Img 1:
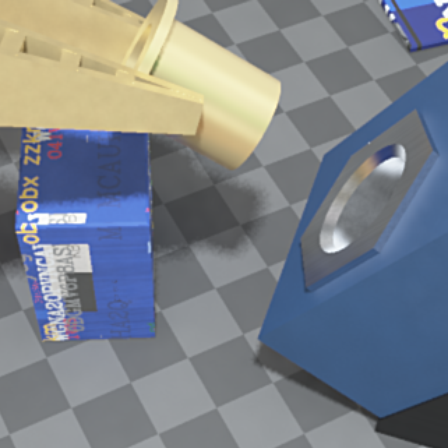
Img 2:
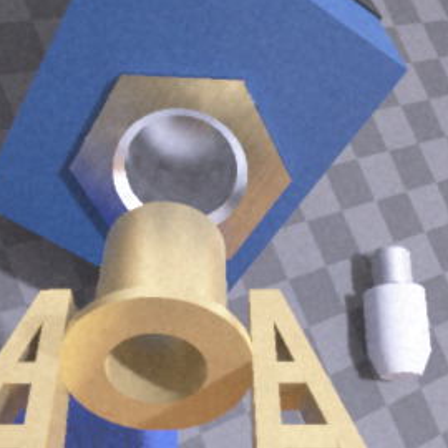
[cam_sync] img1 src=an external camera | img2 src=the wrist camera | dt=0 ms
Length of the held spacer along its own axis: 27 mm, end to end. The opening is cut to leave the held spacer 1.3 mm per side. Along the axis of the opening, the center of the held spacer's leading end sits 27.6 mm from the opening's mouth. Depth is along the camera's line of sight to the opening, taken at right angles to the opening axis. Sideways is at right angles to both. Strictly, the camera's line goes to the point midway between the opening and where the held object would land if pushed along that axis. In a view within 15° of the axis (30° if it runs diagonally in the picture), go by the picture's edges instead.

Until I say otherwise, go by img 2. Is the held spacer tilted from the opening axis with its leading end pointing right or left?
Left
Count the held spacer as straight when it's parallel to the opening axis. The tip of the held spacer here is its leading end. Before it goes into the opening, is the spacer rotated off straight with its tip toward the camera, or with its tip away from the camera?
It's rotated with its tip toward the camera.
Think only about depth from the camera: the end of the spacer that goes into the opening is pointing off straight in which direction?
Toward the camera
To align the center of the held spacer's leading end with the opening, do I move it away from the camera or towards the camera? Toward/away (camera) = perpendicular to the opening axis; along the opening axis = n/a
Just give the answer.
Towards
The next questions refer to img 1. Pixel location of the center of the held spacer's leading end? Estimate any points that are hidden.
(253, 125)
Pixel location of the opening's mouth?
(361, 197)
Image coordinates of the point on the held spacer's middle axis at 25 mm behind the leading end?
(142, 62)
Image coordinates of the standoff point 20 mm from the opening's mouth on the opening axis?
(286, 143)
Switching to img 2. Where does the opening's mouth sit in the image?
(180, 174)
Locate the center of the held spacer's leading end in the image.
(165, 252)
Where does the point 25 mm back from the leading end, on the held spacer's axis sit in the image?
(157, 359)
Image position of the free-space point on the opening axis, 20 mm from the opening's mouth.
(171, 224)
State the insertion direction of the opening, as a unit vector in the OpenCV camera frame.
[0.06, -0.60, 0.80]
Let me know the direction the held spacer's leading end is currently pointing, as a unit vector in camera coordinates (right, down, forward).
[0.01, -0.68, 0.74]
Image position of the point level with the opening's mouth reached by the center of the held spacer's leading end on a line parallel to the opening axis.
(178, 179)
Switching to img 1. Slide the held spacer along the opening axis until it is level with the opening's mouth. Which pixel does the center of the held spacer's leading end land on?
(357, 201)
